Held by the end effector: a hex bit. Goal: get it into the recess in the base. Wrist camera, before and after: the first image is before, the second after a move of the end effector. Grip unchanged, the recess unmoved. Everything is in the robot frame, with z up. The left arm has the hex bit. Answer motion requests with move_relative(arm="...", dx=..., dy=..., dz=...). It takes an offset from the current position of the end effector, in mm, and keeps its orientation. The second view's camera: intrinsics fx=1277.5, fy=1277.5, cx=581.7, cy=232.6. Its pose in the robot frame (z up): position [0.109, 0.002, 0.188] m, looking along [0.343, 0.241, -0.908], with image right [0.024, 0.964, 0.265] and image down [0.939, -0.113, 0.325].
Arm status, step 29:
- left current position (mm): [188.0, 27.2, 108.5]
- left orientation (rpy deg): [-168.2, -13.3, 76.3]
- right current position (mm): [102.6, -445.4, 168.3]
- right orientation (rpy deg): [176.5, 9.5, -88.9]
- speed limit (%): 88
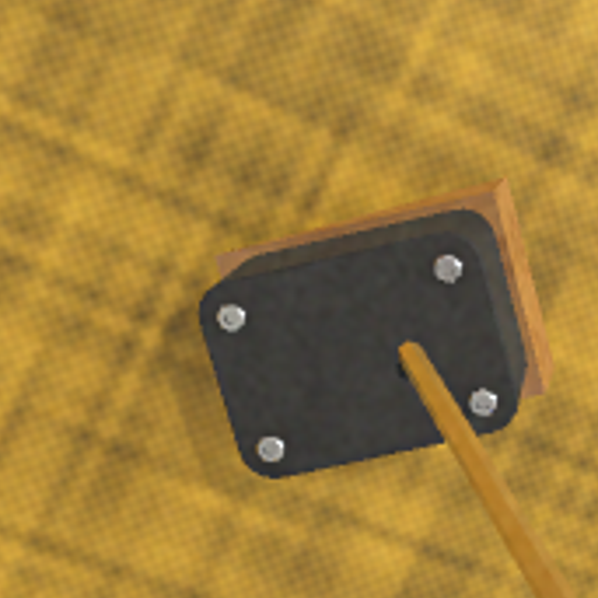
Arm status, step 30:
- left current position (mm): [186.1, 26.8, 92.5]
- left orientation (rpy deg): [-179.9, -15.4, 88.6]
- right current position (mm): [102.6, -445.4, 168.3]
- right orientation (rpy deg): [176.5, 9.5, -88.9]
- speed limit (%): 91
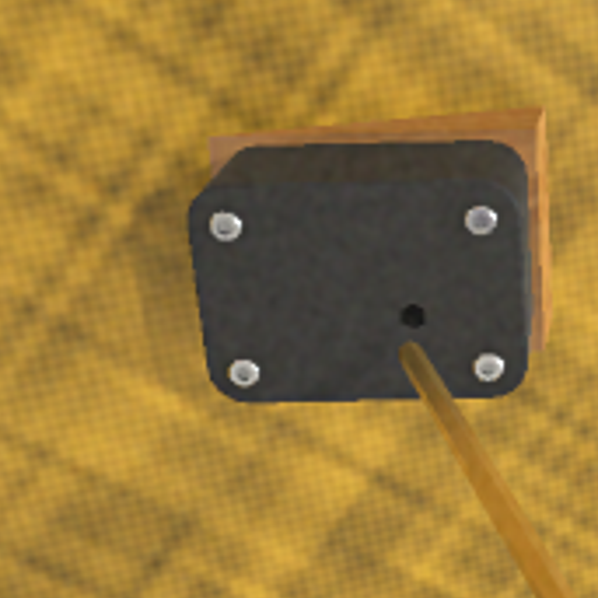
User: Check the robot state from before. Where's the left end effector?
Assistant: [186.1, 26.8, 92.5]
